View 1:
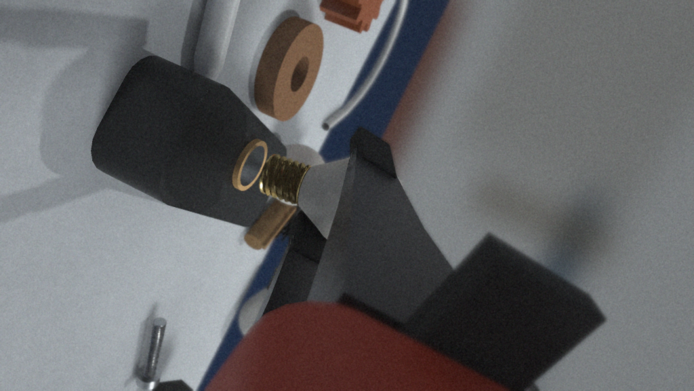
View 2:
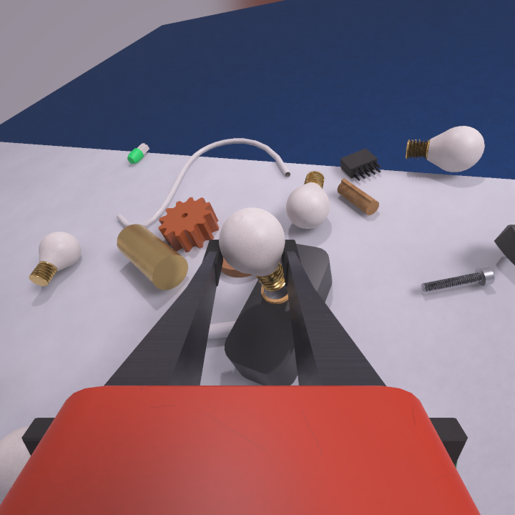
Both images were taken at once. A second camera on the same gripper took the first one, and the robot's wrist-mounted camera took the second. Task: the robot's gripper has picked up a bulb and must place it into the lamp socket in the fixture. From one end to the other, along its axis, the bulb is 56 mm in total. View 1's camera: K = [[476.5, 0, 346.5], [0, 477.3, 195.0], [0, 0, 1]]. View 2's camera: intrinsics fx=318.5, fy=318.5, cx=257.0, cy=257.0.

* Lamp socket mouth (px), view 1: [252, 166]
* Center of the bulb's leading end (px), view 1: [268, 173]
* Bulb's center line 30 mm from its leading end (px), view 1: [338, 197]
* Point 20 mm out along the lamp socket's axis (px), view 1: [296, 186]
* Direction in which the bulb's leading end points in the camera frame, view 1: [-0.93, -0.31, 0.22]
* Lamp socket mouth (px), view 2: [277, 287]
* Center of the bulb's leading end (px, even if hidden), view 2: [274, 281]
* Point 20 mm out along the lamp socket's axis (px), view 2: [270, 268]
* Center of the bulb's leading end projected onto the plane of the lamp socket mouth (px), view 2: [277, 287]
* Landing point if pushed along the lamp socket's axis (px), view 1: [253, 166]
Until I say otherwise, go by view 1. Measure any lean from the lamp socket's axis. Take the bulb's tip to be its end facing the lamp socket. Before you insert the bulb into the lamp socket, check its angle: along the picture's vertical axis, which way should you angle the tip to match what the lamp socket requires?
Up
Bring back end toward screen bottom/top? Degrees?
Toward screen bottom, 6°
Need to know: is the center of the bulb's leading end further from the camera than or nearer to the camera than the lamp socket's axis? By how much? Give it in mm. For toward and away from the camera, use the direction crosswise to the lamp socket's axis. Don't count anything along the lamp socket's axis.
Further, 0.1 mm
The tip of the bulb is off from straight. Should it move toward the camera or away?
toward
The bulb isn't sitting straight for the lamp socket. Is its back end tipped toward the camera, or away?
Toward
